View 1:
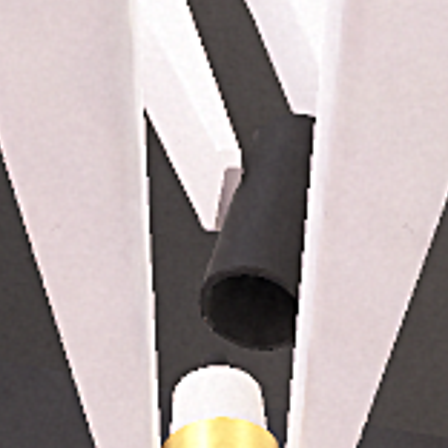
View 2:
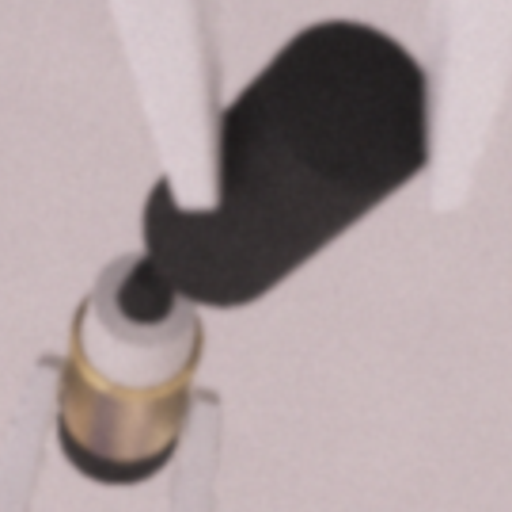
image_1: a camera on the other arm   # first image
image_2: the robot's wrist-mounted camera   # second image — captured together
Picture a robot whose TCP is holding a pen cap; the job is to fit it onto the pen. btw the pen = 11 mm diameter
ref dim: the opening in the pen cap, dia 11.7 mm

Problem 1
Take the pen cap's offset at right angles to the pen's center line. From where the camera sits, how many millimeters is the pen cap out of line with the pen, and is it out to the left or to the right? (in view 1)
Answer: 5 mm, to the right

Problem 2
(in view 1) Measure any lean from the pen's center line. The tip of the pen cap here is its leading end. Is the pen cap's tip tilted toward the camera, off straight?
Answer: No.

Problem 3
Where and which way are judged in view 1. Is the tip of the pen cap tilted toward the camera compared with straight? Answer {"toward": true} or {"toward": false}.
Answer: {"toward": false}

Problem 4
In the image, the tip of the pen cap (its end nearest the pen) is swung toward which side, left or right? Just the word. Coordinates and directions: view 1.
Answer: left

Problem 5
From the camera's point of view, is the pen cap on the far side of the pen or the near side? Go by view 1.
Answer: The far side

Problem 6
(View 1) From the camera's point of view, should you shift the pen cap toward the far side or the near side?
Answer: The near side

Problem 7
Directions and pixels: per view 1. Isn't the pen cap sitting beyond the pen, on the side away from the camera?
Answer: Yes
